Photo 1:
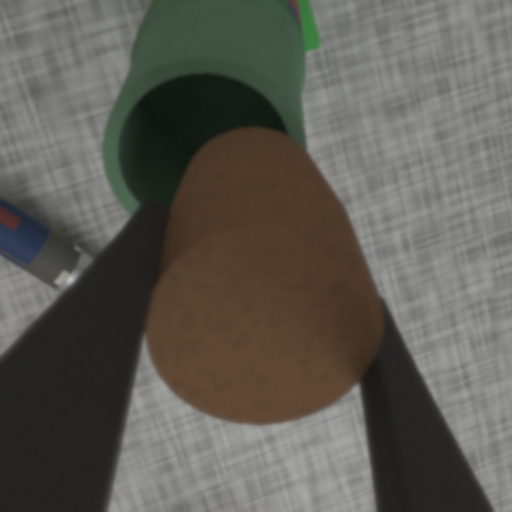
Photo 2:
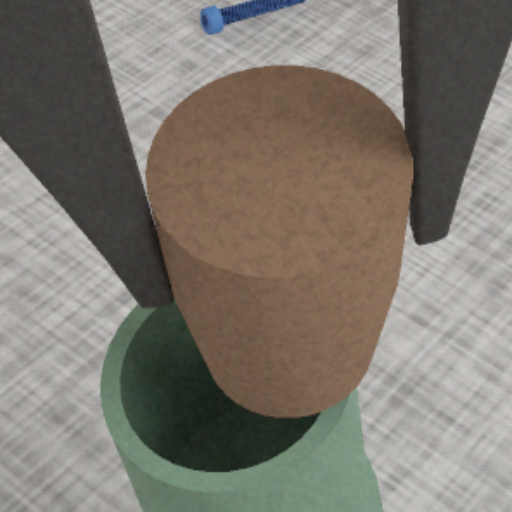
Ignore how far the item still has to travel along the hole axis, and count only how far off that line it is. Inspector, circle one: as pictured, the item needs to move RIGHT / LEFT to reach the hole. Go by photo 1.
Left
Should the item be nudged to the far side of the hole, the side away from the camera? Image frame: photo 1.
No
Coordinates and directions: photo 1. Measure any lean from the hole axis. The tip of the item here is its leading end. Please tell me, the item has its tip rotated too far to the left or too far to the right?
Too far to the left.
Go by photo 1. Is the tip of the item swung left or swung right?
It's swung left.
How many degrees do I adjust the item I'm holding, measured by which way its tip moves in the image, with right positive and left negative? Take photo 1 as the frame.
4°
